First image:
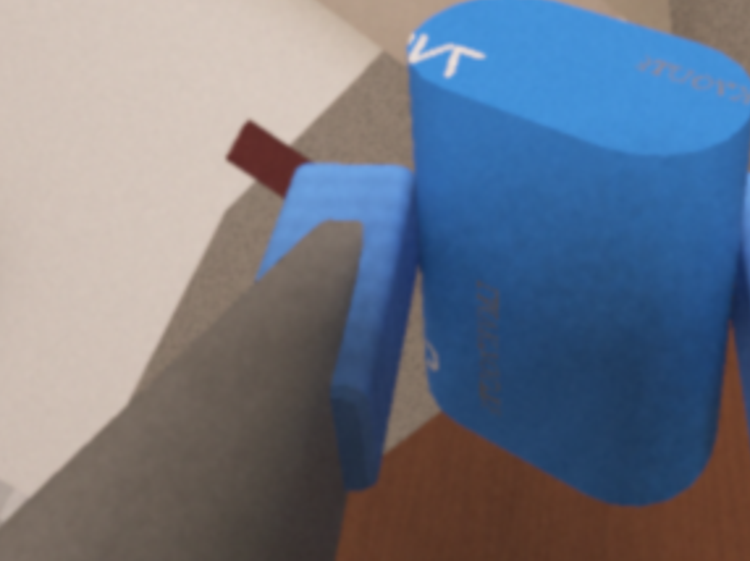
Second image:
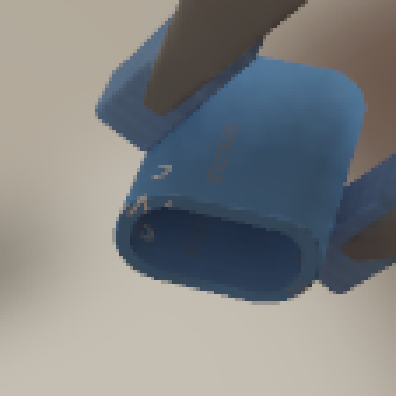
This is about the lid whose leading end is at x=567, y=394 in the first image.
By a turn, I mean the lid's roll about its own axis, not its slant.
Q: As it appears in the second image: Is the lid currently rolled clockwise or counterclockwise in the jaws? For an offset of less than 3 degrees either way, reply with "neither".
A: Counterclockwise

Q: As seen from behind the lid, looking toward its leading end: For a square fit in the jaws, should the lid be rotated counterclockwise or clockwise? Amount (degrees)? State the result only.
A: Counterclockwise, 30 degrees

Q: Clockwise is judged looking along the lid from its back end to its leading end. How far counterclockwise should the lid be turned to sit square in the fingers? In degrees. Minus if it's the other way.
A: +30
